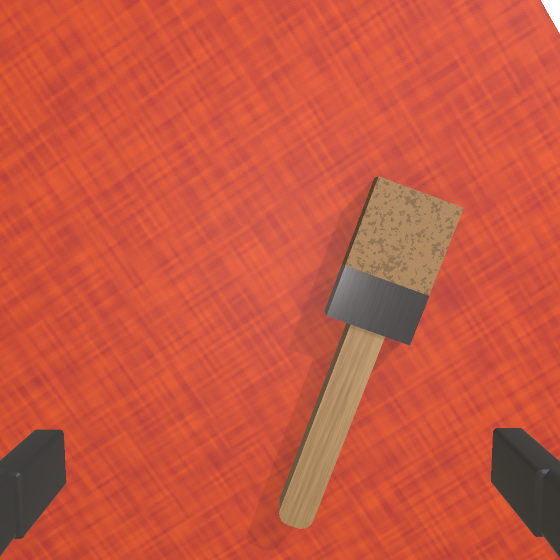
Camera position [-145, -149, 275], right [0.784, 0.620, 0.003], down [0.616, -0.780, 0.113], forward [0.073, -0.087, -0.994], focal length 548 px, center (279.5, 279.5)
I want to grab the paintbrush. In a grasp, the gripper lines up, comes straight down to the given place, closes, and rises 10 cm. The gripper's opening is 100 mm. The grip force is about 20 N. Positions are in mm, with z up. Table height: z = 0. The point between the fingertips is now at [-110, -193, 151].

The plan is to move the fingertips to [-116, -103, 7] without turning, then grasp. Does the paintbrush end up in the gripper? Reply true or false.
false

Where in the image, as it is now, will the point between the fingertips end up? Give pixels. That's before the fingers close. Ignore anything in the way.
[384, 180]

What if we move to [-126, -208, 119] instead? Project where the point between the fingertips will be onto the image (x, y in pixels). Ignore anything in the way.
[202, 415]

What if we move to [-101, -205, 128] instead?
[277, 470]

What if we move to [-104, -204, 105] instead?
[271, 432]
